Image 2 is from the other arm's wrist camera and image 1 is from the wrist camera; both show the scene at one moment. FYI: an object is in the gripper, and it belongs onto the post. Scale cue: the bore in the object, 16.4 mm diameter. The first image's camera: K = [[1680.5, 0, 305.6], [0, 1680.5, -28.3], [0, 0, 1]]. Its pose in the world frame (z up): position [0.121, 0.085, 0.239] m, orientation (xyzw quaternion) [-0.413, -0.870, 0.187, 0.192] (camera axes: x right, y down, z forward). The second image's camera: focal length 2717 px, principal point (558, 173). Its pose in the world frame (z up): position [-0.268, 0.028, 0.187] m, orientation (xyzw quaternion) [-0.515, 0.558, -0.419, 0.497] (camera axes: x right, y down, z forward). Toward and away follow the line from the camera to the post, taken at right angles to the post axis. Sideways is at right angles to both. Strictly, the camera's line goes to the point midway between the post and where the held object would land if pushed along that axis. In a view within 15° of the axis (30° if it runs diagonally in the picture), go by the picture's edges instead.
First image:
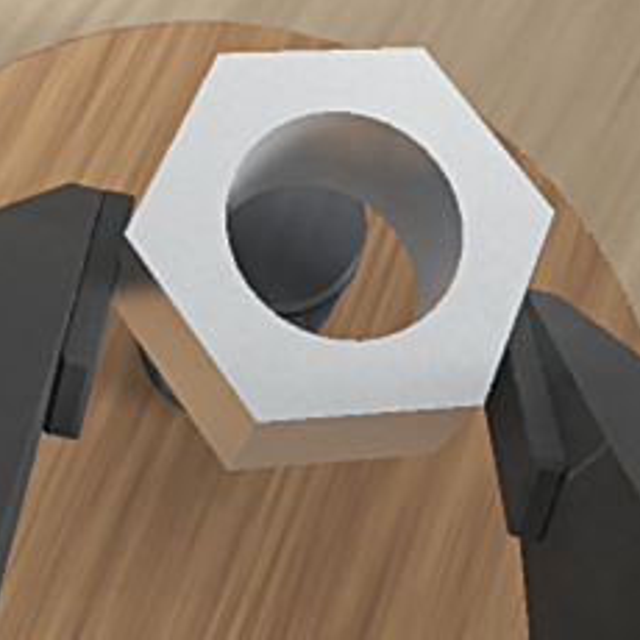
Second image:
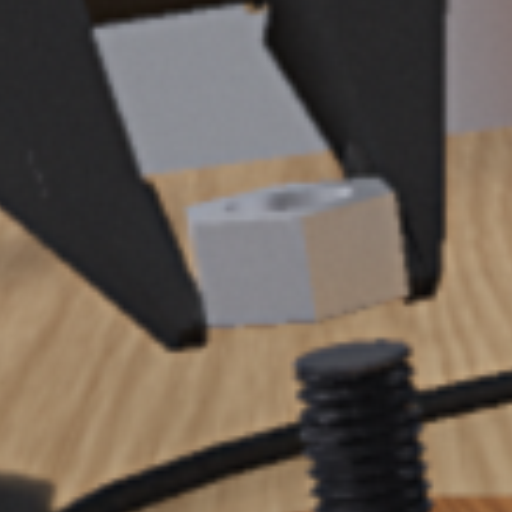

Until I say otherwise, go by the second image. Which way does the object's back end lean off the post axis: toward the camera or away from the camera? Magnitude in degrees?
0°
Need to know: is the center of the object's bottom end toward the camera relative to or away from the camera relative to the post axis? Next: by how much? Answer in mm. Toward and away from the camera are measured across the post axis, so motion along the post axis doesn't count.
6.1 mm away
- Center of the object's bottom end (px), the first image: (309, 287)
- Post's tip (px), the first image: (273, 215)
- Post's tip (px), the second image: (351, 353)
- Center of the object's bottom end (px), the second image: (302, 303)
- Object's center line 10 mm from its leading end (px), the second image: (292, 227)
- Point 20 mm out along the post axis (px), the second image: (330, 199)
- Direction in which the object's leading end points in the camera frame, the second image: [0.12, 0.98, 0.15]
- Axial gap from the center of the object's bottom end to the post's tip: 6.2 mm
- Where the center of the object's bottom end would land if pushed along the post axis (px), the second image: (309, 349)
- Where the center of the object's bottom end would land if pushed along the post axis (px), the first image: (294, 313)
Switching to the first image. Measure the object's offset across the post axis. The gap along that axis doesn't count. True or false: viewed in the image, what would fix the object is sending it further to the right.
False
